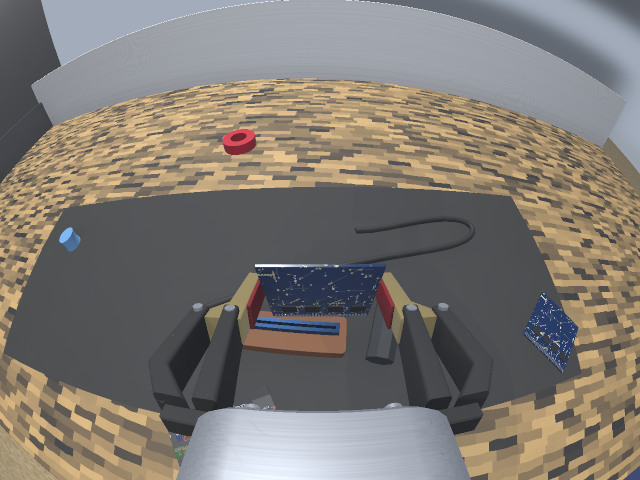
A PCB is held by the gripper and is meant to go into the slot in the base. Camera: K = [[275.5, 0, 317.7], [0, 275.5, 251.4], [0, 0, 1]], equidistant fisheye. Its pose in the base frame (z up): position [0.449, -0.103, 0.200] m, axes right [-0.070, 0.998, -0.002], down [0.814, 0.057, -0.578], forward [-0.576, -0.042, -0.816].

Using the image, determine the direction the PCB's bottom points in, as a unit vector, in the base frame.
[0.00, 0.01, -1.00]
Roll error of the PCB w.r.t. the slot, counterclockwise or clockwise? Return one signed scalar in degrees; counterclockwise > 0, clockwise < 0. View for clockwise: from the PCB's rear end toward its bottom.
4
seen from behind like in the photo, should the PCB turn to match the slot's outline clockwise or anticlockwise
clockwise
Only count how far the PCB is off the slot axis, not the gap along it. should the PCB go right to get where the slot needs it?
no
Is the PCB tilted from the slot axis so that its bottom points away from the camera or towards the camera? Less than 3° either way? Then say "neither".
neither
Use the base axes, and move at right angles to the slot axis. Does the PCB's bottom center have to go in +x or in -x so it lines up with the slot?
+x
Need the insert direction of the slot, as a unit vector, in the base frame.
[0.00, 0.00, -1.00]
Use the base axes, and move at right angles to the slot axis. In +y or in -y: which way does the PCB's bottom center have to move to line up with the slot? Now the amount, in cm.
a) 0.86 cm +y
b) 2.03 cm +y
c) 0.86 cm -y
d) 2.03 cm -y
d
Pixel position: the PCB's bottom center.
(320, 315)
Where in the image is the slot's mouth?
(290, 324)
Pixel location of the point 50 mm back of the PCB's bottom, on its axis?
(320, 277)
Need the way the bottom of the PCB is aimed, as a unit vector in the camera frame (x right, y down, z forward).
[0.01, 0.58, 0.81]
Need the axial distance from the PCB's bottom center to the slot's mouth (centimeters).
1.04 cm
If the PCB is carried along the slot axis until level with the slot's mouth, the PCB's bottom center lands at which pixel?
(320, 321)
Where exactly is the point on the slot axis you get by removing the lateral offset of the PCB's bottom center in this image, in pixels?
(289, 318)
